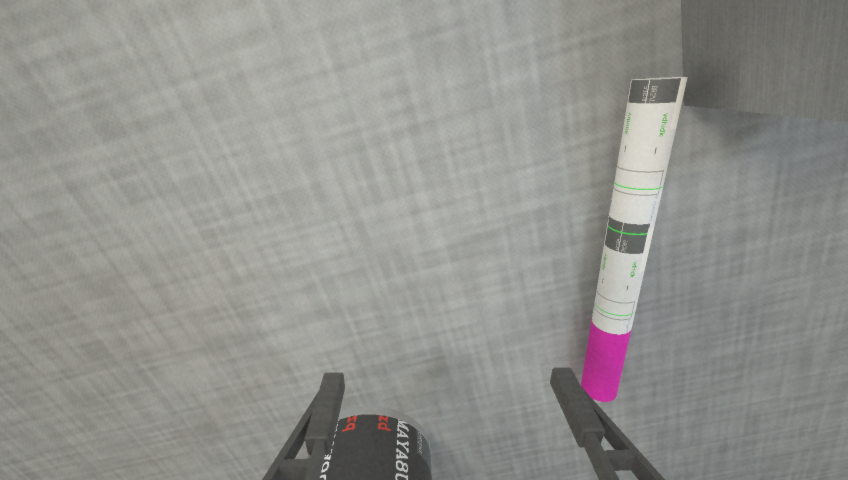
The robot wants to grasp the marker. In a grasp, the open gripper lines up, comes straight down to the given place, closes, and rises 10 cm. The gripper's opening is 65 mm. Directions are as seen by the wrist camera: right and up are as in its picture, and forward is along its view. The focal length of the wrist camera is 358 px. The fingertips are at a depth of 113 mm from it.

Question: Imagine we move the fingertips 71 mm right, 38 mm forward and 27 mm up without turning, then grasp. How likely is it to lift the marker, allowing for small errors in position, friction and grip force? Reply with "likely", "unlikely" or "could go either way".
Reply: could go either way
